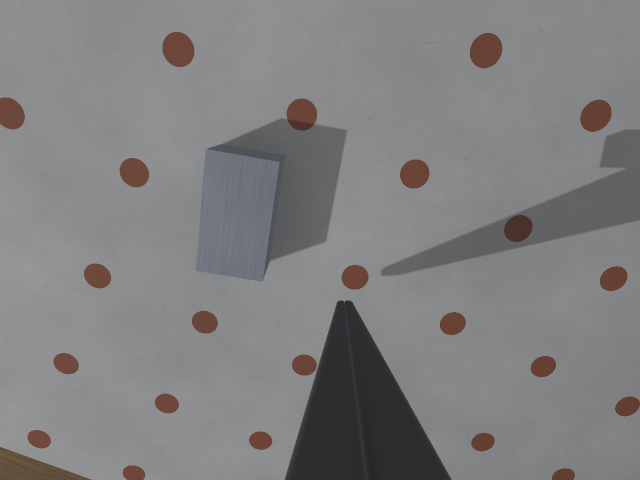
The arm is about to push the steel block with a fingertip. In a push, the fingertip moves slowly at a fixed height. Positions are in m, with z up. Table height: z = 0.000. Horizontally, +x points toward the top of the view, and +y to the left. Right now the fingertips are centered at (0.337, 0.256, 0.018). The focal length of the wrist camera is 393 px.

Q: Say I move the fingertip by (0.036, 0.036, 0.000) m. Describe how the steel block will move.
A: It slides along with almost no turn.

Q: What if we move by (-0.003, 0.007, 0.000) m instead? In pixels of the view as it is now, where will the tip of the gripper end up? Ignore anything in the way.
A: (326, 309)

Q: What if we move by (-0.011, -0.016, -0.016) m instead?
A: (376, 309)
